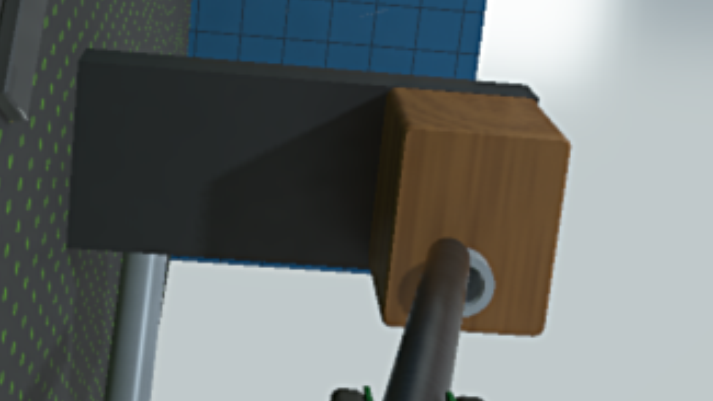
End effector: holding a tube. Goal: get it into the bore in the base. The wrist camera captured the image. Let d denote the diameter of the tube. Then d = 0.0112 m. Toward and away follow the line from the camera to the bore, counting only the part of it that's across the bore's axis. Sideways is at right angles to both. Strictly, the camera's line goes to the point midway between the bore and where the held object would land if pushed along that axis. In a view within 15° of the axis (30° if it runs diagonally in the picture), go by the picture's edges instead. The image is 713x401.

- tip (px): (448, 259)
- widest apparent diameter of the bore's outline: 42 px
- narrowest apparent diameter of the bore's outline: 39 px
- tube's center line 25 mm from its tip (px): (441, 292)
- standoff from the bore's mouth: 12 mm
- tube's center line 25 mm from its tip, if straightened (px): (469, 311)
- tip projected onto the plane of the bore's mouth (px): (440, 238)
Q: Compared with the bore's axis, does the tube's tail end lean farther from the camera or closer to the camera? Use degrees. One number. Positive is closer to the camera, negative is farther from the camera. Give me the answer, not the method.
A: 15
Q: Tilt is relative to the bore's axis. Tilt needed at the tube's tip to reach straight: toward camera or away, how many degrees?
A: Toward, 15°
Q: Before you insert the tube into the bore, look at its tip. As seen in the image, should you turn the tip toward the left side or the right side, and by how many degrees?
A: The left side, 10 degrees
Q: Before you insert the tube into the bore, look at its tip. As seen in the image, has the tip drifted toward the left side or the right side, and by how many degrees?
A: The right side, 10 degrees
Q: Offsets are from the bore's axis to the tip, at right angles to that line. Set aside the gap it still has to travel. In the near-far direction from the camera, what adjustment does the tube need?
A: Move it farther from the camera.
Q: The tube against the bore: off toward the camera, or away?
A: toward the camera
